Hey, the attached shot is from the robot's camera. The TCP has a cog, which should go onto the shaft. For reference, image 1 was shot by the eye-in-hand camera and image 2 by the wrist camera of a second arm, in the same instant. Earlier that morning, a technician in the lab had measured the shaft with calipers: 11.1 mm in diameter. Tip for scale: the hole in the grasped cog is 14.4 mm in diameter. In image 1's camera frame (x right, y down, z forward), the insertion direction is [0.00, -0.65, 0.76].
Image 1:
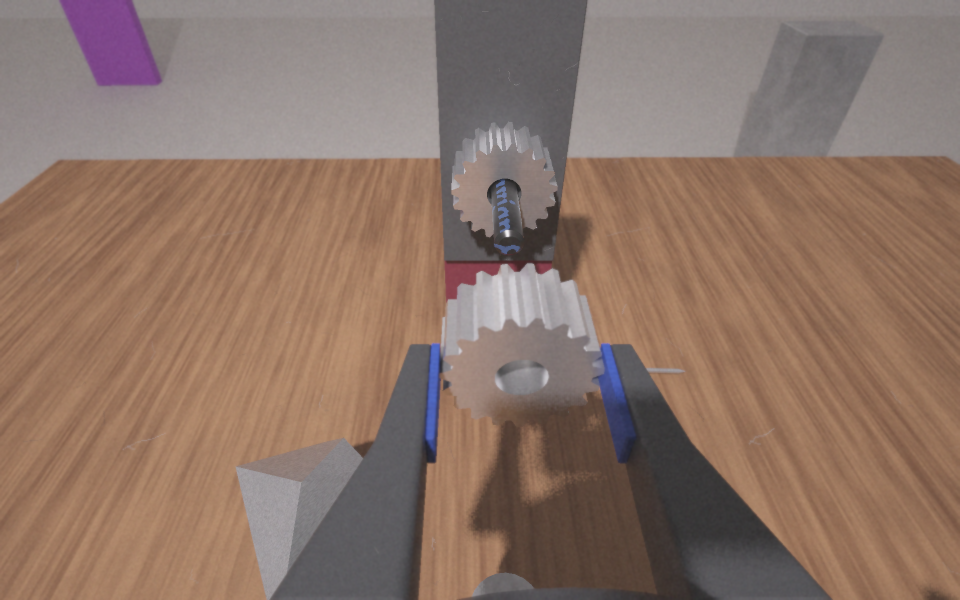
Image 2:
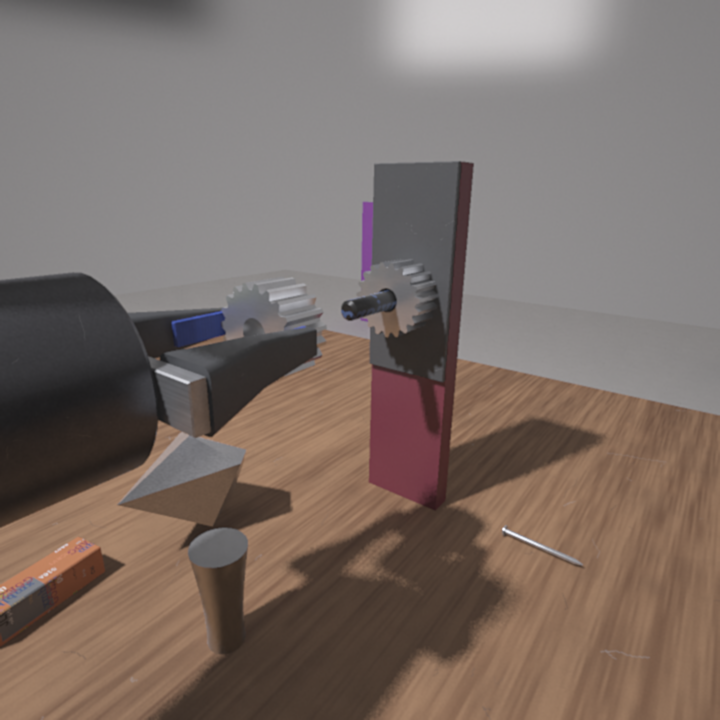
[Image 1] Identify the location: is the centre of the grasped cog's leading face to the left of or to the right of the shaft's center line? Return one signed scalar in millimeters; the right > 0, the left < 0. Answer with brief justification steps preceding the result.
Leading end at [515, 321], shaft at [509, 245]
Gap along the axis ≈ 41.2 mm
Pushed straight on, it lands at [508, 243]
Its miss has a component of 1.3 px to the left
Scale that way ≈ 2.78 px/mm
Offset = 1.3 / 2.78 = 0.5 mm
Final answer: -0.5

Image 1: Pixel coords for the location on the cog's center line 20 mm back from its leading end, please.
[520, 372]

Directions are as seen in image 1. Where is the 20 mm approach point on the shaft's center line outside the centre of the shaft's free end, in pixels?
[513, 279]

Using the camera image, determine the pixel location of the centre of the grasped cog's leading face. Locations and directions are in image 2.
[290, 324]

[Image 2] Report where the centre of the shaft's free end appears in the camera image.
[347, 311]

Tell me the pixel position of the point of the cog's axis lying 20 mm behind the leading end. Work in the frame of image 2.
[257, 333]

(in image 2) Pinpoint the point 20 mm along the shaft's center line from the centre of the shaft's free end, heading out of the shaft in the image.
[321, 318]

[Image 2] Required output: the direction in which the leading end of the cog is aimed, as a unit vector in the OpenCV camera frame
[0.60, -0.25, 0.76]

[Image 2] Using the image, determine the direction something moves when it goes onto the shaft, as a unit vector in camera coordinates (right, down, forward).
[0.60, -0.24, 0.76]

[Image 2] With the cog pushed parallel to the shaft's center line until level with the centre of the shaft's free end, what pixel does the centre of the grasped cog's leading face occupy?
[346, 309]
